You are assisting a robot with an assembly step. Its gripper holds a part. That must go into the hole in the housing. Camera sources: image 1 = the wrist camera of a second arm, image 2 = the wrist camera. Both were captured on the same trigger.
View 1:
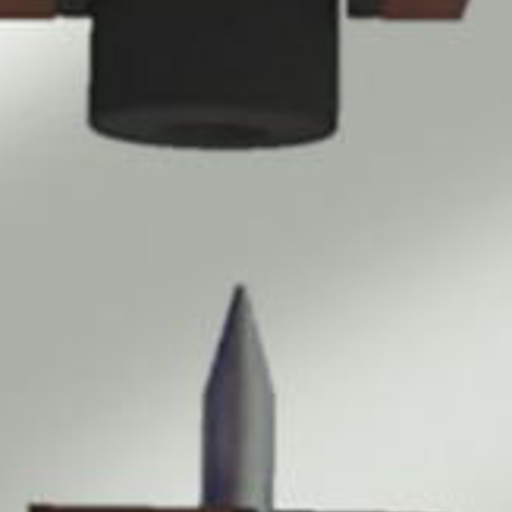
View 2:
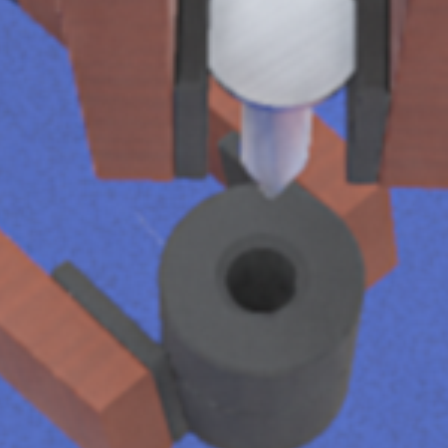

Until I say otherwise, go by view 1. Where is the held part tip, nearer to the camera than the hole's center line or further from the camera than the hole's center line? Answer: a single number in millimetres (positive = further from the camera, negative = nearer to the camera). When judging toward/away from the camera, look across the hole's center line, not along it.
-1.7

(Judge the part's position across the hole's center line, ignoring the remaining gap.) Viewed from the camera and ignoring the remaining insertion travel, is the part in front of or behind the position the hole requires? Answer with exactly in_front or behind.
in_front

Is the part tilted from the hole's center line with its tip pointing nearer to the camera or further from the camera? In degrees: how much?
0 degrees
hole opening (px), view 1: (212, 132)
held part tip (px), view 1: (240, 284)
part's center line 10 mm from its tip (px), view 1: (238, 423)
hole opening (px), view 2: (262, 276)
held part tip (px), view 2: (271, 194)
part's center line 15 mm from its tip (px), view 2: (276, 113)
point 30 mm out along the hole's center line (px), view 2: (271, 124)
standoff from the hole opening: 11.4 mm
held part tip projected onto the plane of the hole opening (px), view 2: (267, 247)
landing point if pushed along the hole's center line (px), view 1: (243, 129)
